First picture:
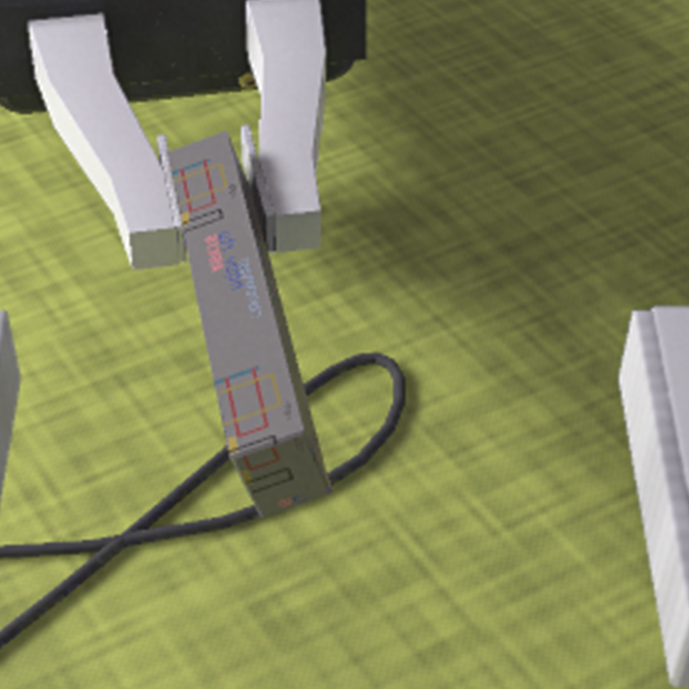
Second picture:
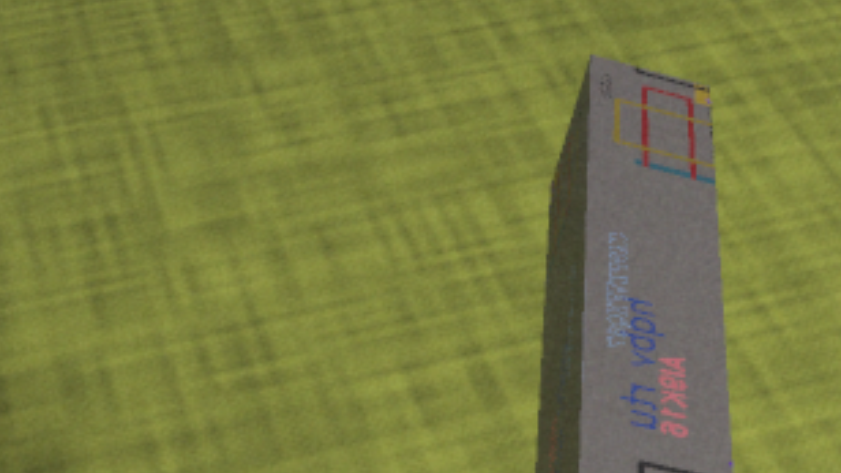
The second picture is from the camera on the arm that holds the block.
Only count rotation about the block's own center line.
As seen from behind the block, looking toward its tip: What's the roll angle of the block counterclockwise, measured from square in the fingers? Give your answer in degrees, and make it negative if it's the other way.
-16

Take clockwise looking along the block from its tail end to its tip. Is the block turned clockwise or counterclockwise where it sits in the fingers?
Clockwise

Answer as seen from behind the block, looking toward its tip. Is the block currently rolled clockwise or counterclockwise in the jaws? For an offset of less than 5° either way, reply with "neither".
Clockwise

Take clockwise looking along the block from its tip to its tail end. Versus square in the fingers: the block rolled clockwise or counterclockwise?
Counterclockwise

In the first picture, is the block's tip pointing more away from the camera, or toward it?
Toward
